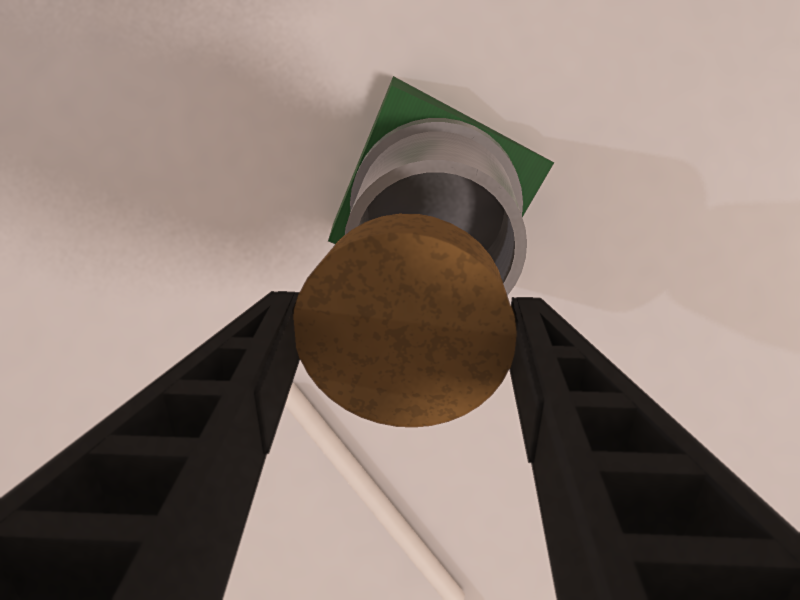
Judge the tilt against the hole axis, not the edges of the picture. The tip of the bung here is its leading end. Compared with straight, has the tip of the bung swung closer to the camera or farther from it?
farther

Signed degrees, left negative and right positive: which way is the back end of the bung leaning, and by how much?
-2°

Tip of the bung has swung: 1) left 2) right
2

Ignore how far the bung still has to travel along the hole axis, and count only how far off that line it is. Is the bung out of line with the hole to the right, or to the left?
left

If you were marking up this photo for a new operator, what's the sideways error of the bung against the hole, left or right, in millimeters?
Left, 3.5 mm

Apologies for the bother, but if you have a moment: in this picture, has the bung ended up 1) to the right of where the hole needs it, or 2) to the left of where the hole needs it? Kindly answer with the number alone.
2
